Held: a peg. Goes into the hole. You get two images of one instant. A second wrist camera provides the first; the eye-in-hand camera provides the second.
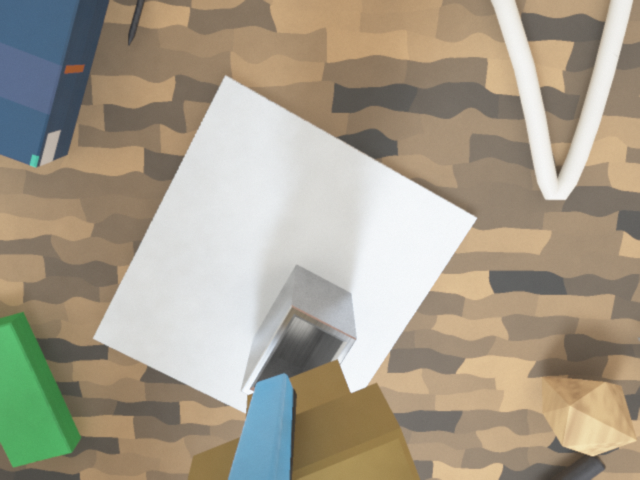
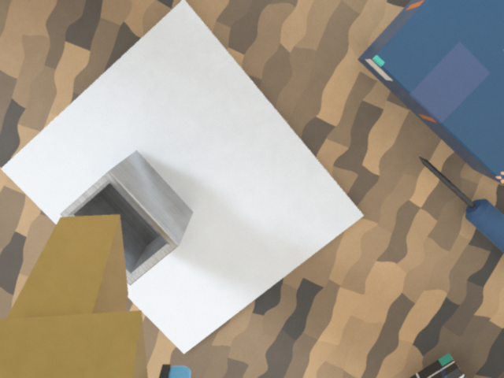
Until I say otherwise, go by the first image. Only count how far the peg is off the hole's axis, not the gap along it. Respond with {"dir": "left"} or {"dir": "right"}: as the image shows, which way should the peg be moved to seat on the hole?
{"dir": "left"}
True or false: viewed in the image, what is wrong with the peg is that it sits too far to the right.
True
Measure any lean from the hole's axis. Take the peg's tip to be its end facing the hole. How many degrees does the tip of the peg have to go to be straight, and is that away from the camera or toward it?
10°, toward the camera
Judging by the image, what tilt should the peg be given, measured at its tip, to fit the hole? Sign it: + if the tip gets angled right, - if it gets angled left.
5°
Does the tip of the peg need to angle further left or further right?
Further right
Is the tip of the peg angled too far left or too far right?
Too far left
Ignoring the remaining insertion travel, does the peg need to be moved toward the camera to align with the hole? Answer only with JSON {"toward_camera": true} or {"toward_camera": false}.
{"toward_camera": true}
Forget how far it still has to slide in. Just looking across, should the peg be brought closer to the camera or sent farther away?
closer
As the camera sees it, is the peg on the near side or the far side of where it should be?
the far side
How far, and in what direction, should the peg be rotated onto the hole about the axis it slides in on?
40 degrees counterclockwise
